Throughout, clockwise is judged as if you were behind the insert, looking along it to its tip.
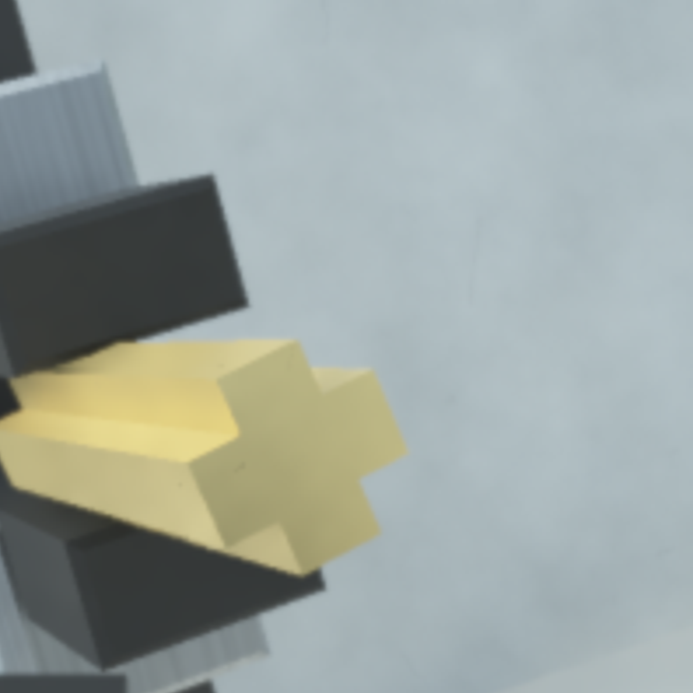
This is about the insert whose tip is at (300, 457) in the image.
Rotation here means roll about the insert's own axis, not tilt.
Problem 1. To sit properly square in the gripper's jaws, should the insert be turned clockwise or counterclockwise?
counterclockwise
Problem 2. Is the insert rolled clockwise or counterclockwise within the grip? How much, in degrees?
clockwise, 8.1°
